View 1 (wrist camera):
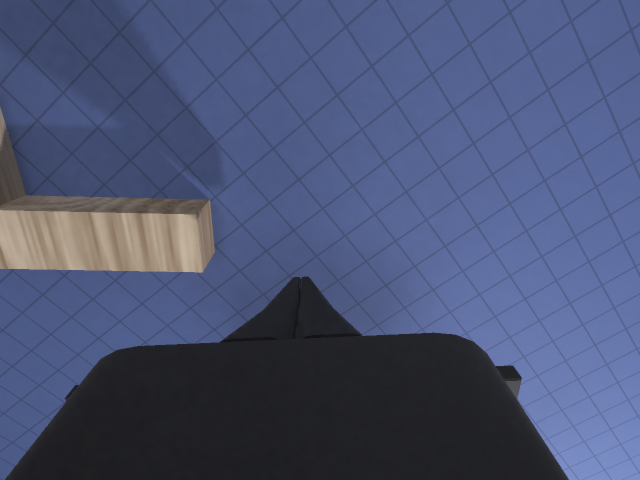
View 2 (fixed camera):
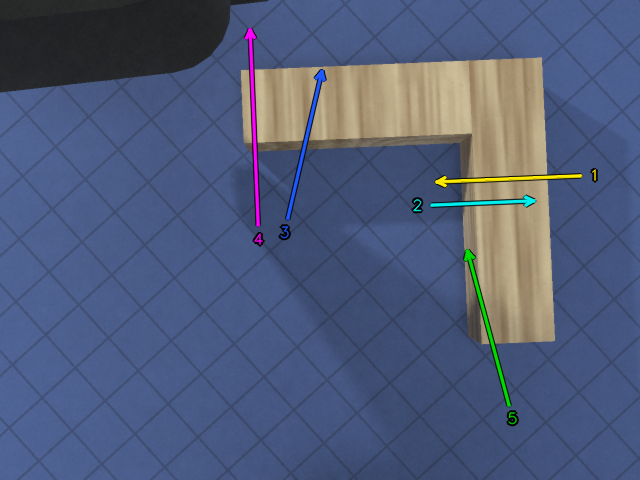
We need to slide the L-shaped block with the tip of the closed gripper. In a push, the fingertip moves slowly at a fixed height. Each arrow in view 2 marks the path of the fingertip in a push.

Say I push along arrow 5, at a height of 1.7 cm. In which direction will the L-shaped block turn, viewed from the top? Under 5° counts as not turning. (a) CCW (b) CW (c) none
c
